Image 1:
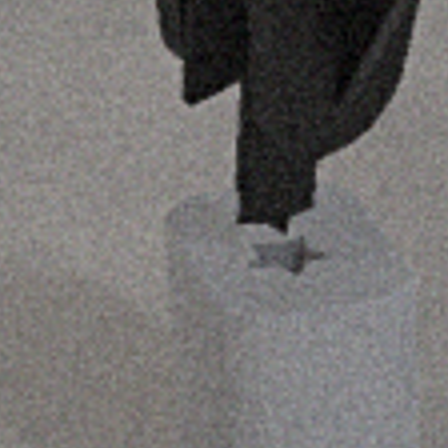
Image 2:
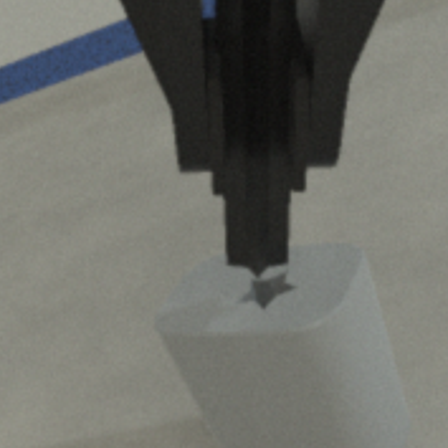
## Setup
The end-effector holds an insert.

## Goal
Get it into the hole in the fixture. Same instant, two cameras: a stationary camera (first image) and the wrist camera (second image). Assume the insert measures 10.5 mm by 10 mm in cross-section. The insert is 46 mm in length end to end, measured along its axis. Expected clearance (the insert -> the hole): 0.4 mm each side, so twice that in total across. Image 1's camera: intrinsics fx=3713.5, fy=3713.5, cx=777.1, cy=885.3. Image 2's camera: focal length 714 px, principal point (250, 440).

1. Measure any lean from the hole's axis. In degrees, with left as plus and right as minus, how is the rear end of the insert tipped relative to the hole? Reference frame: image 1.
-4.7°
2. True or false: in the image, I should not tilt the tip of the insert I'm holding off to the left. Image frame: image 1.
True
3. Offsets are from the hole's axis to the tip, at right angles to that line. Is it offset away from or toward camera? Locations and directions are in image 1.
Toward
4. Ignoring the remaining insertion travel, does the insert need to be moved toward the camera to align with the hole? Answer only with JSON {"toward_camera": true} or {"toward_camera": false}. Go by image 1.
{"toward_camera": false}
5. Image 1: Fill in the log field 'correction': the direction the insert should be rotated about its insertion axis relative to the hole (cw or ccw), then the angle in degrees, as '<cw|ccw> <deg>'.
cw 5.8
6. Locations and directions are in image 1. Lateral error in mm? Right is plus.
-1.7 mm
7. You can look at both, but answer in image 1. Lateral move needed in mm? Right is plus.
1.7 mm
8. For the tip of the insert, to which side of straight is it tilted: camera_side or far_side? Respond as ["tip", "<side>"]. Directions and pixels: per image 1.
["tip", "far_side"]
